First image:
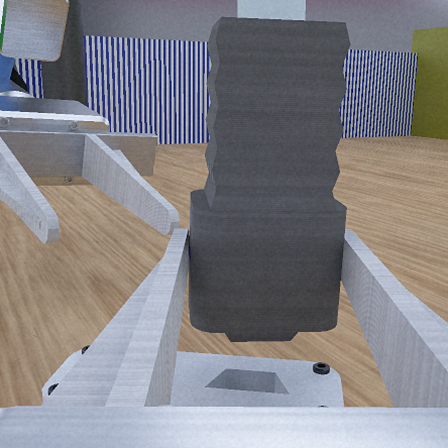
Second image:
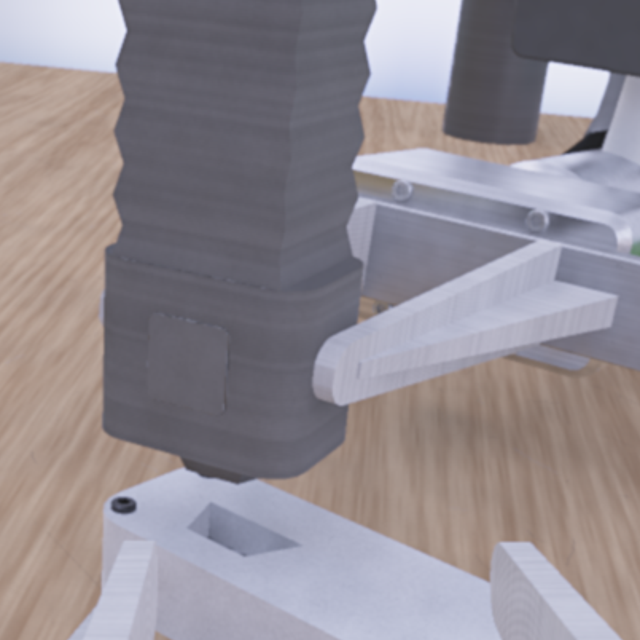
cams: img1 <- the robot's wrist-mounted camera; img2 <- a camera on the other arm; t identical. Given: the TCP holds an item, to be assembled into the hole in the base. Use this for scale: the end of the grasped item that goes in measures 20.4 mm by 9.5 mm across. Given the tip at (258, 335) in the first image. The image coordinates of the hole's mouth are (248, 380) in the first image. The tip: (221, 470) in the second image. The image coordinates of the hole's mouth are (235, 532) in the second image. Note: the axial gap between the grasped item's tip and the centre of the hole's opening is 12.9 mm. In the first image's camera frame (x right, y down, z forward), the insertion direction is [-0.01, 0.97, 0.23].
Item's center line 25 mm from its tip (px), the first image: (262, 251)
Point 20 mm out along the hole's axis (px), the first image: (250, 315)
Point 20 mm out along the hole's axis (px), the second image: (243, 435)
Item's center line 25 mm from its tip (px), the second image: (229, 339)
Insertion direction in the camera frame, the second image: [-0.07, 0.88, 0.46]
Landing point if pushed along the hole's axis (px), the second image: (217, 532)
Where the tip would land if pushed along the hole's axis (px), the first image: (257, 376)
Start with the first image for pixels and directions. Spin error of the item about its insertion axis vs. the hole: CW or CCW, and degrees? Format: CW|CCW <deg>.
CCW 13
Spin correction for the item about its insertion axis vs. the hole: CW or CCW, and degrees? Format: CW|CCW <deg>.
CW 13
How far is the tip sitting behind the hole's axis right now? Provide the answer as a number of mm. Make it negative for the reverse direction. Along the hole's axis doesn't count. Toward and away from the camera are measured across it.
2.4
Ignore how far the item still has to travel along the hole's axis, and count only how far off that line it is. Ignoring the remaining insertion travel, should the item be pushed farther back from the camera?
No.
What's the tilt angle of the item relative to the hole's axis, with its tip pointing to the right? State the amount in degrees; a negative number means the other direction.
-1
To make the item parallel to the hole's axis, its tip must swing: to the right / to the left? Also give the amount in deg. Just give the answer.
1° right
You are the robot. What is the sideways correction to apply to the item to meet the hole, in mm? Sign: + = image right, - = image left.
-2.5 mm
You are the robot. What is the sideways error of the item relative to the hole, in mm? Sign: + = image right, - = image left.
+2.5 mm
